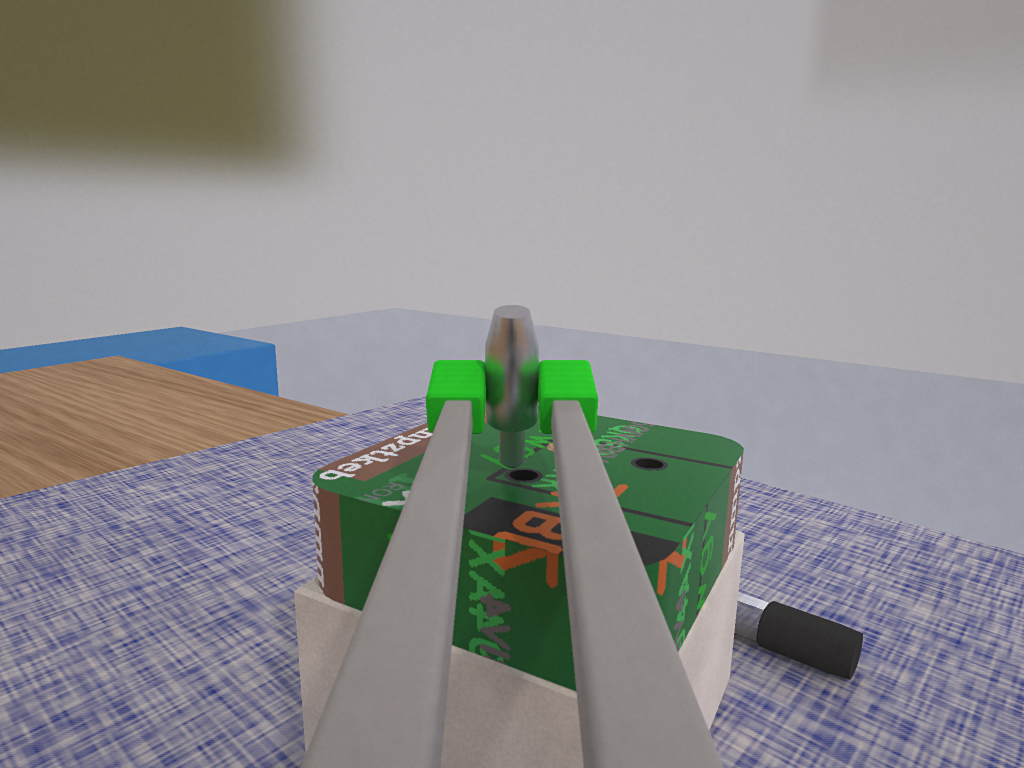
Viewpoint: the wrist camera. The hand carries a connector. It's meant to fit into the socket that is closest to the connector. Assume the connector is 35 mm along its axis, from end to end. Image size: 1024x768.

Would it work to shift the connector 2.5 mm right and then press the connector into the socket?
No. Swing the connector's back end 14 degrees away from the camera, pivoting on its bottom. Then make that move, and push it straight in.
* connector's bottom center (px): (512, 462)
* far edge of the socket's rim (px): (523, 470)
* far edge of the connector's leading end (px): (512, 457)
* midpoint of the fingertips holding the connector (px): (511, 378)
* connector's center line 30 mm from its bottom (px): (512, 333)
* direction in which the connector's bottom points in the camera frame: [0.00, 0.88, 0.47]
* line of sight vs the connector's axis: 56 degrees
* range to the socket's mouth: 14.8 cm
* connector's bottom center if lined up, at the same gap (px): (523, 462)
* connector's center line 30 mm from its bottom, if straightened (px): (514, 323)
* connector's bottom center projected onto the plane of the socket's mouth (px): (511, 475)
